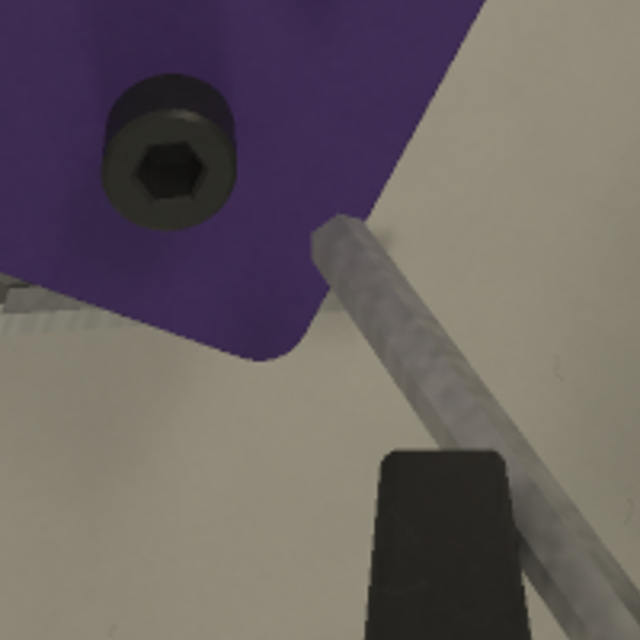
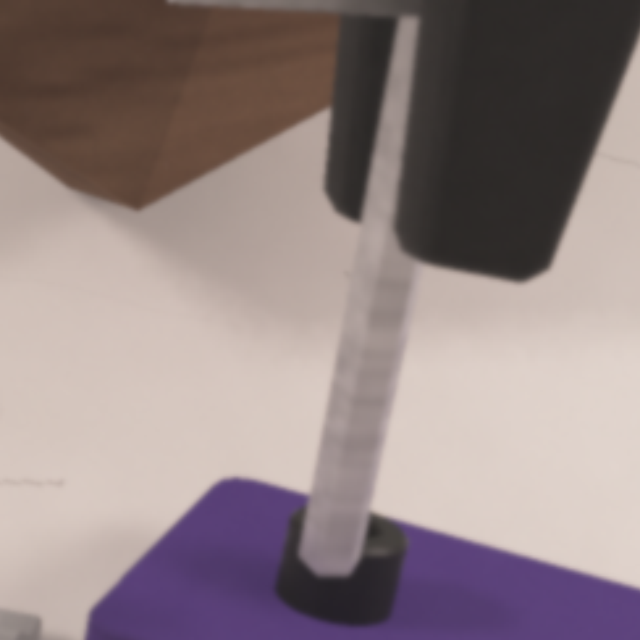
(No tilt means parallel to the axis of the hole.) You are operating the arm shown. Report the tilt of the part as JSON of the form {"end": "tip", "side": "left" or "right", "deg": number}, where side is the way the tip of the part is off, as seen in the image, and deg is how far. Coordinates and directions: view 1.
{"end": "tip", "side": "left", "deg": 19}
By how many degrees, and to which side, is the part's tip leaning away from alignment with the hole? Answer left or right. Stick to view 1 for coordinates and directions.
19 degrees, left
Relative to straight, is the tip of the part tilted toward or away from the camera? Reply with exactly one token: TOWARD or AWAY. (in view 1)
TOWARD
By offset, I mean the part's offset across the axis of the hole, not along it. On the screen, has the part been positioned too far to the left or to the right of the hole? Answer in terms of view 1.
It has been positioned too far to the right.
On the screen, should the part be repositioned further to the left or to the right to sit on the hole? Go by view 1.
It should be repositioned further to the left.
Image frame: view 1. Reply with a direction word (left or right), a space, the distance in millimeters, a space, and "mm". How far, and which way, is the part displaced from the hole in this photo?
right 10.9 mm
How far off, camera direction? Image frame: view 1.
5.2 mm too far from the camera.
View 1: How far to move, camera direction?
5.2 mm toward the camera.
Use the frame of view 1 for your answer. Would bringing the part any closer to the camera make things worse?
No
